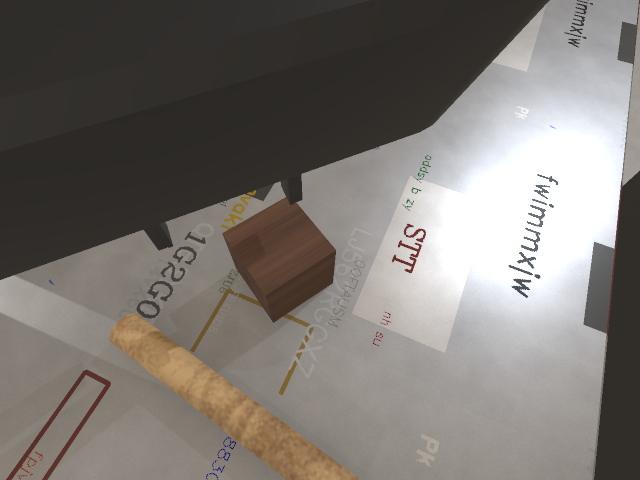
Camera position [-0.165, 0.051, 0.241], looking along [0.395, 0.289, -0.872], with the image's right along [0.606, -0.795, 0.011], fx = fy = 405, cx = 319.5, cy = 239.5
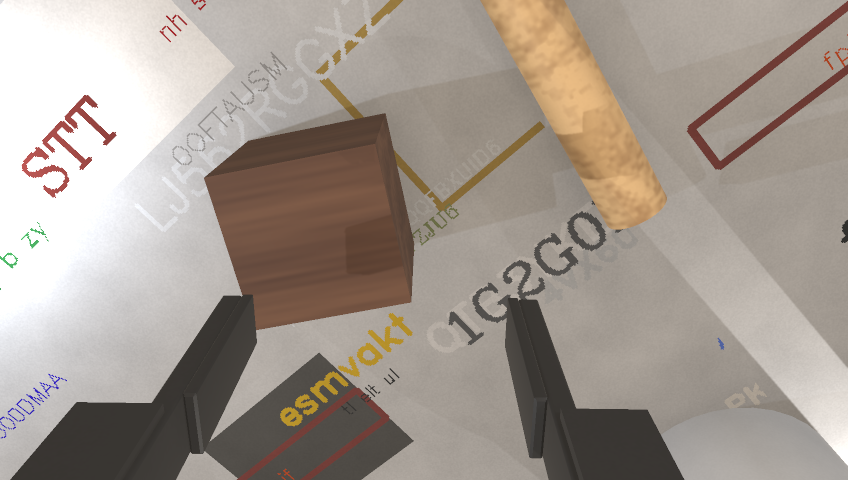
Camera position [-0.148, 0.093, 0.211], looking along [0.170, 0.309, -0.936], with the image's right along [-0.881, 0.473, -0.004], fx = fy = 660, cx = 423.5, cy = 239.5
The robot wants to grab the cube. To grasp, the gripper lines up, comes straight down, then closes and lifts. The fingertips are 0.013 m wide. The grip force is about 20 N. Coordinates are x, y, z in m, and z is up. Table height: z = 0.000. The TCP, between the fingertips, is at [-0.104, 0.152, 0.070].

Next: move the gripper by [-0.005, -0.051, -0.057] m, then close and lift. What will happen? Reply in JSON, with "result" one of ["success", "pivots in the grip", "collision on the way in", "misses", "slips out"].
{"result": "misses"}
